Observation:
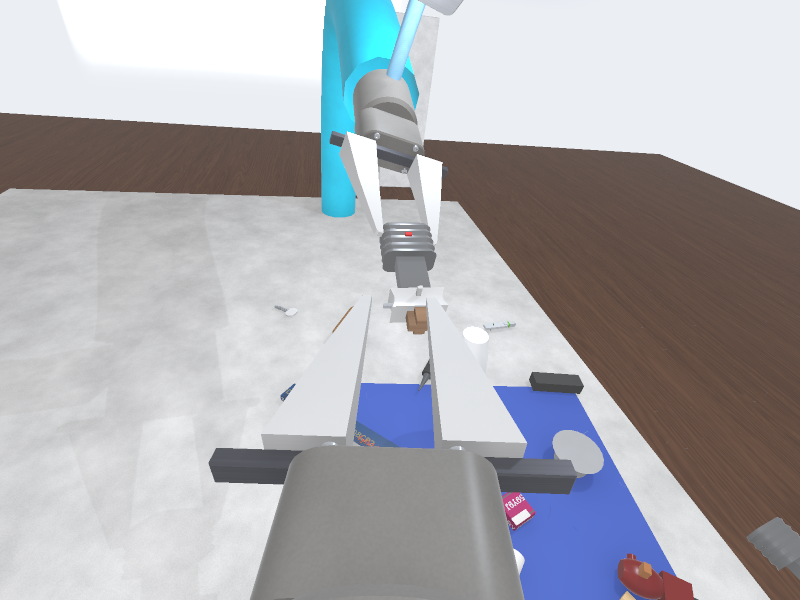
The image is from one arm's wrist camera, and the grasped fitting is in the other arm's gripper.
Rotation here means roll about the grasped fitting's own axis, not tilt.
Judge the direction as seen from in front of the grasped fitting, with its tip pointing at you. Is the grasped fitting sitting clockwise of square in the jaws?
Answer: No
